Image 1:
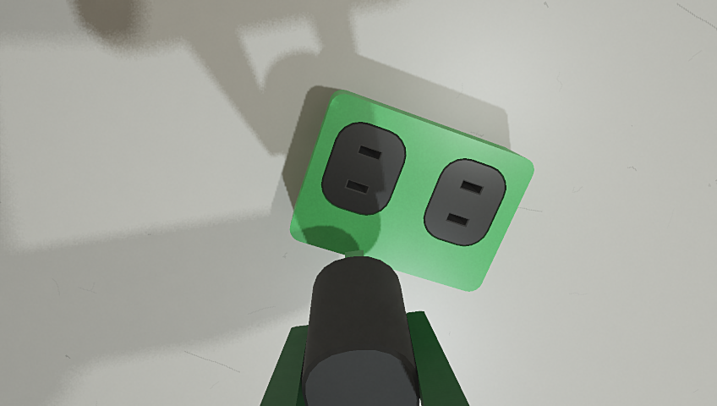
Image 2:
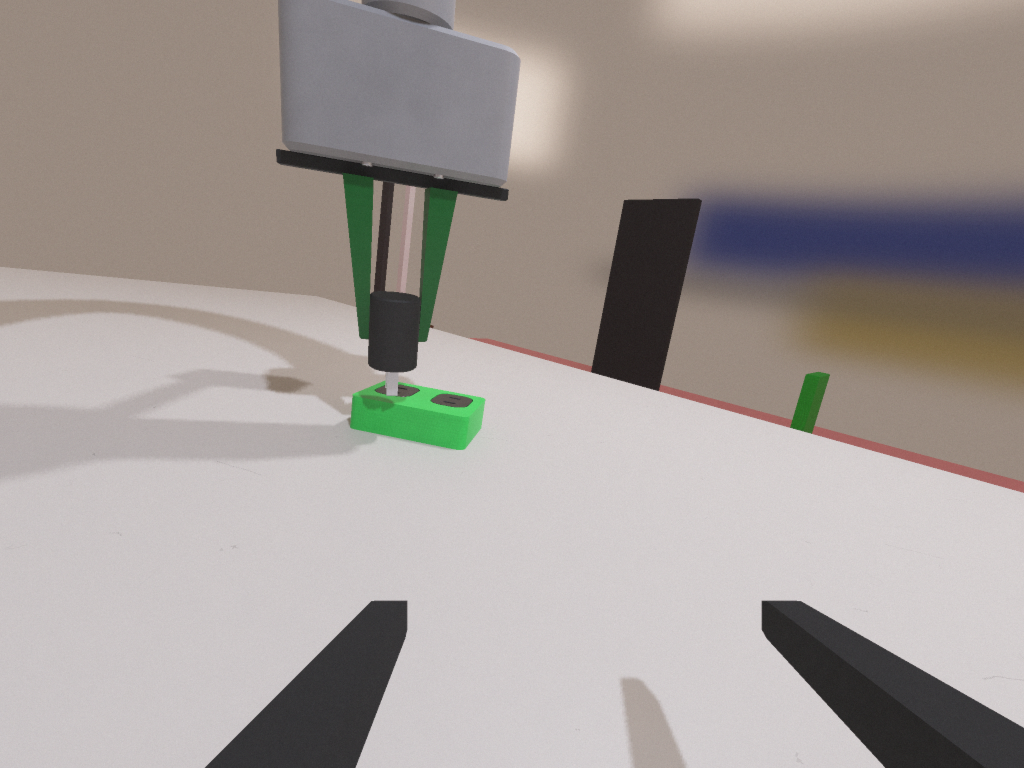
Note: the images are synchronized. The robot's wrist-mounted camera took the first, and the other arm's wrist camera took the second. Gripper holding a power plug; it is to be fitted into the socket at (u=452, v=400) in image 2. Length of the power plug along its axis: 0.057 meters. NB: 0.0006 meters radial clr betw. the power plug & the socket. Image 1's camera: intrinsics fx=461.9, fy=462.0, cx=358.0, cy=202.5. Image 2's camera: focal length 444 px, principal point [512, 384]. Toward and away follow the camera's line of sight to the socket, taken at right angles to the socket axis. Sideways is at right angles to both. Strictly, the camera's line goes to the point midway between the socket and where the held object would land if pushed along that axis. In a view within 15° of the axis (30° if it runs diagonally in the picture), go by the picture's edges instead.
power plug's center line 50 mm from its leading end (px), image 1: [360, 374]
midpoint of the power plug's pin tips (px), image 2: [391, 391]
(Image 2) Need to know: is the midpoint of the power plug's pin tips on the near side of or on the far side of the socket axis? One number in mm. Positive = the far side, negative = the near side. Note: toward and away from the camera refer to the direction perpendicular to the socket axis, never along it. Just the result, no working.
-21
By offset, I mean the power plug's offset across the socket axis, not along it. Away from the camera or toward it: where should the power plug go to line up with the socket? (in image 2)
Away from it
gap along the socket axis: 7 mm
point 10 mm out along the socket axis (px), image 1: [473, 212]
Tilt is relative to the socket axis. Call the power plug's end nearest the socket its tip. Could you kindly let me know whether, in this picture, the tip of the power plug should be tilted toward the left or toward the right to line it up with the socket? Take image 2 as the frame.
The tip should be tilted toward the left.
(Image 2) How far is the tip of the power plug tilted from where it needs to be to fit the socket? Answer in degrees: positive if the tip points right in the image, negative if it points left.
+2°
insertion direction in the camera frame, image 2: [-0.15, 0.97, 0.21]
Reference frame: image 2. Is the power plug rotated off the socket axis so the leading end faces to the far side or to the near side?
far side
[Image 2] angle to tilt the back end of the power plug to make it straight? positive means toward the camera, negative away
-6°
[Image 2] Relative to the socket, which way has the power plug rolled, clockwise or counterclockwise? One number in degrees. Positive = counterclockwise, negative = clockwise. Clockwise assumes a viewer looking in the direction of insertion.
28
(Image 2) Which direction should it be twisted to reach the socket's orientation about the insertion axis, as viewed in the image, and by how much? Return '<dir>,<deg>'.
clockwise,28
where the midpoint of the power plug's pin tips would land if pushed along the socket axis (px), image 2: [390, 403]
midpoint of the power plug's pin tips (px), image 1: [357, 268]
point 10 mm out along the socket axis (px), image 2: [454, 385]
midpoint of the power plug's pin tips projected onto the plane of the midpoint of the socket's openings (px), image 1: [355, 259]
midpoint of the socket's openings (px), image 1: [464, 203]
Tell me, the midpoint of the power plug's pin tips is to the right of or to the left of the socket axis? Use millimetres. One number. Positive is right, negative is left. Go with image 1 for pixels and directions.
-44
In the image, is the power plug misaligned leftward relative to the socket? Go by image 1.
Yes
